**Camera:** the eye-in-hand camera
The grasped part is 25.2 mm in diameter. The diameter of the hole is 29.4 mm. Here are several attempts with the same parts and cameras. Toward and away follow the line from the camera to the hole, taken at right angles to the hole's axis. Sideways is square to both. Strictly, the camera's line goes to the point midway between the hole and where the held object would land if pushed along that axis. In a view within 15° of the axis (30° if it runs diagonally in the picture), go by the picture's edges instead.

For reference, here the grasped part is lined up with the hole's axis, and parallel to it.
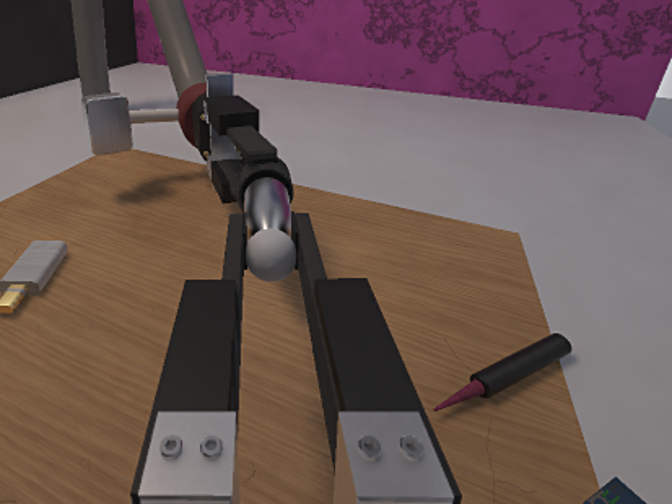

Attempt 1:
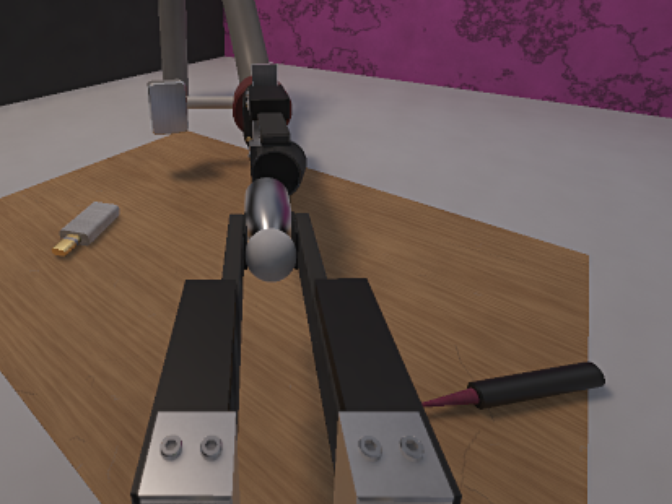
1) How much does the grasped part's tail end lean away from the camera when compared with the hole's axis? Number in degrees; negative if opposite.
-6.1

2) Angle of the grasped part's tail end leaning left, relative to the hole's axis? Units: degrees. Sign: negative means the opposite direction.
-12.8

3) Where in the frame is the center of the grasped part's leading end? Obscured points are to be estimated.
(266, 197)

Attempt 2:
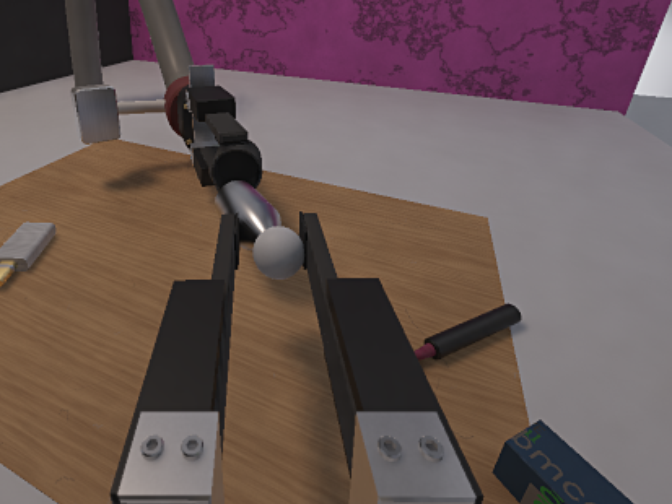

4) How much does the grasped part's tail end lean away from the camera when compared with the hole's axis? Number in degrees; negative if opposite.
-3.8

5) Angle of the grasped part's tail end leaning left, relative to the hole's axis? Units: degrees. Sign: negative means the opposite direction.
-20.8

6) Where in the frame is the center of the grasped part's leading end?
(235, 200)

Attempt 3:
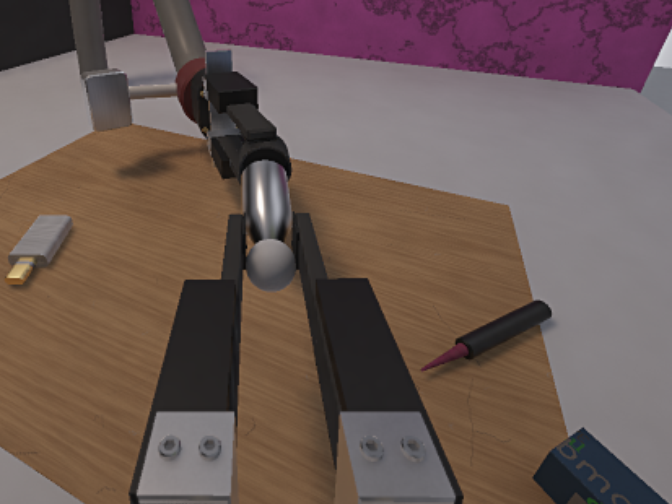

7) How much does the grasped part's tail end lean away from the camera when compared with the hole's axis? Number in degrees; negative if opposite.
15.3

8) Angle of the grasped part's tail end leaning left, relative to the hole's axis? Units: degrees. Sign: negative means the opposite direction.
-0.1

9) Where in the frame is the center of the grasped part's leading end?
(264, 177)

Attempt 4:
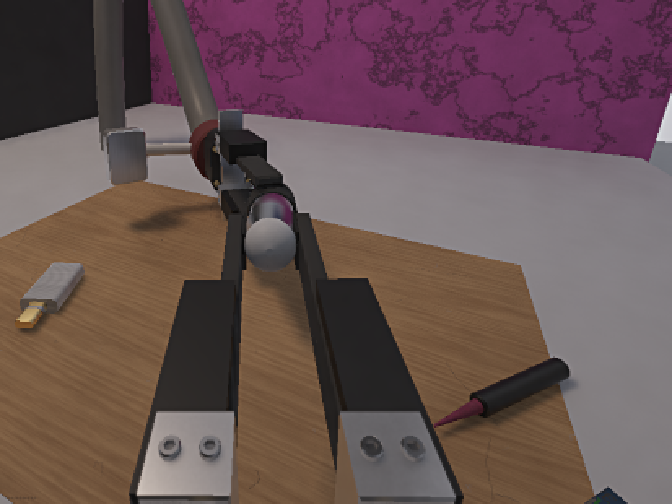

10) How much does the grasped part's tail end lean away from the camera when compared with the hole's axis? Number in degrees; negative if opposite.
-9.1

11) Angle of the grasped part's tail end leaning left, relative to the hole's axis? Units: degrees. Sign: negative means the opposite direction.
1.4

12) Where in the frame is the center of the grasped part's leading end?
(271, 214)

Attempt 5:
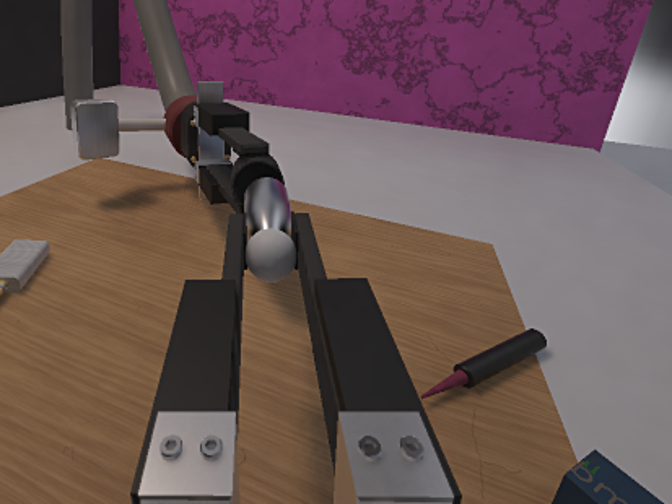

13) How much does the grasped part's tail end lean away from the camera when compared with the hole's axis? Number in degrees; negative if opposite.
4.2

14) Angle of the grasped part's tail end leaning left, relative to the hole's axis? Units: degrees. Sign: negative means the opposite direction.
3.9

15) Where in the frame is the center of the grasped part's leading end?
(266, 197)

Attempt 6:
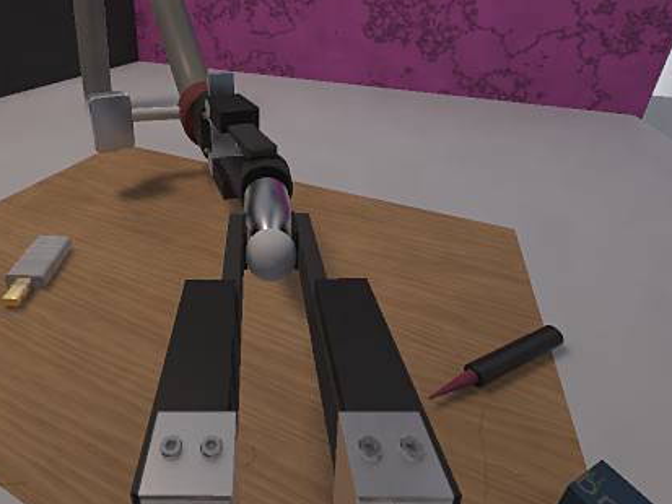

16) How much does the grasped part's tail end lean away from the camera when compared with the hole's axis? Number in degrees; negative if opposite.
-0.2

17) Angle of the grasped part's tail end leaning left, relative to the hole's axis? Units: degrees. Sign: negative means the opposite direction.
0.0

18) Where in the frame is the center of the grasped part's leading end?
(266, 197)

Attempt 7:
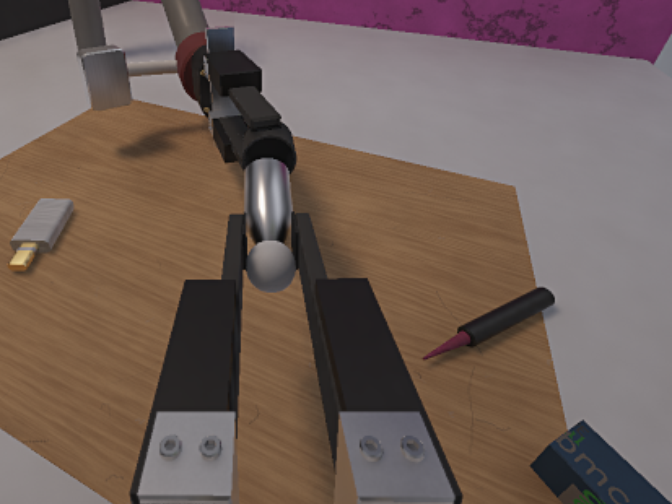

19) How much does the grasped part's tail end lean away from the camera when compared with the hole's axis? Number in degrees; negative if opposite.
13.1

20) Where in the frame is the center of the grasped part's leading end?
(266, 174)
